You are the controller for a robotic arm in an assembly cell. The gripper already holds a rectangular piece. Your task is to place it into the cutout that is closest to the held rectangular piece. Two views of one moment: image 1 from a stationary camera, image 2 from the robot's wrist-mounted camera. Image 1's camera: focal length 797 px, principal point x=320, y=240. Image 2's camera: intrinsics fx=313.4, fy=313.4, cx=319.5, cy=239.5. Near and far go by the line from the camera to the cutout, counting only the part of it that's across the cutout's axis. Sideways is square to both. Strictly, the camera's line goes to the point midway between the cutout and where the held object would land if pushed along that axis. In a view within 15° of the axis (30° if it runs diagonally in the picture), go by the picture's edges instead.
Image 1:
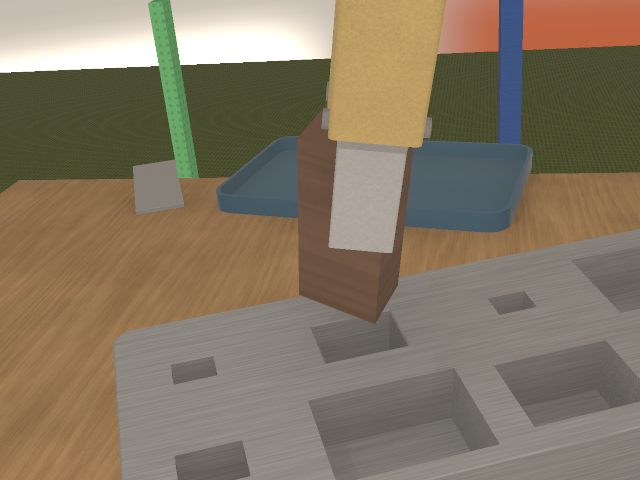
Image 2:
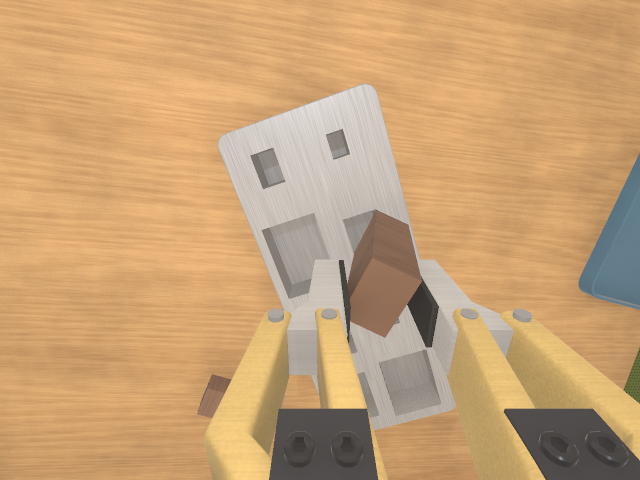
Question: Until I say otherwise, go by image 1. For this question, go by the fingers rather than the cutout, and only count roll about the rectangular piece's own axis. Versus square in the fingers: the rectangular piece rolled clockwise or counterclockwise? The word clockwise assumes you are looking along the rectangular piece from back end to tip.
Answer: clockwise
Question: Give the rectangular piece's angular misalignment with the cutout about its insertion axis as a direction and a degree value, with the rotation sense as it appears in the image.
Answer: clockwise 42 deg
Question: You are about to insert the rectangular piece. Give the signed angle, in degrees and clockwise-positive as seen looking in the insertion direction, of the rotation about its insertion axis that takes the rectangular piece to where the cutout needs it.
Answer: -42°
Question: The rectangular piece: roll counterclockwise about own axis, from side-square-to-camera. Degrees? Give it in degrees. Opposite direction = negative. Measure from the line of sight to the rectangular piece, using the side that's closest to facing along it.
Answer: -23
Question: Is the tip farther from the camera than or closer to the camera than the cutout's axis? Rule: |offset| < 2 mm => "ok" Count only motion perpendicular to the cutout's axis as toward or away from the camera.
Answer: farther
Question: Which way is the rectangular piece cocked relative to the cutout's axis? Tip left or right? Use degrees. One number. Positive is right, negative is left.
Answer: -4
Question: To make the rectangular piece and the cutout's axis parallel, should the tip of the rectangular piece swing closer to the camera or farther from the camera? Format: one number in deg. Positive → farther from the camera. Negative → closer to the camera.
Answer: -11
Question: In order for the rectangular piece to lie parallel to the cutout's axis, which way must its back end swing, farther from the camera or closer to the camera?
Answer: farther
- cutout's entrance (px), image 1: x=358, y=335
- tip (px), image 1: x=348, y=290
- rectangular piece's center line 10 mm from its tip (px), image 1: x=349, y=268
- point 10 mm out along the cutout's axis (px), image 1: x=358, y=310
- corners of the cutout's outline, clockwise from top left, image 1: x=311, y=325, x=389, y=309, x=408, y=344, x=326, y=362
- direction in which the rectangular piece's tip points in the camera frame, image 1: [-0.01, 0.72, 0.70]
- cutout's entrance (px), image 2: x=366, y=237
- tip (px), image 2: x=380, y=238
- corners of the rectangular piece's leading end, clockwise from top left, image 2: x=376, y=209, x=408, y=224, x=384, y=266, x=354, y=251
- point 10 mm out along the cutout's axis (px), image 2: x=368, y=242
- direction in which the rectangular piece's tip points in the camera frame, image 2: [0.19, -0.35, 0.92]
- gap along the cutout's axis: 14 mm
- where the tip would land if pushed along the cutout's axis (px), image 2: x=376, y=231
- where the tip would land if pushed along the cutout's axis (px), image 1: x=350, y=324
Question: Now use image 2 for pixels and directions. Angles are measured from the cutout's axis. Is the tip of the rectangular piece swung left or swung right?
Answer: It's swung right.
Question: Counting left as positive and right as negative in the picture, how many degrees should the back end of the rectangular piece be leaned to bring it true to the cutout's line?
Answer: -11°
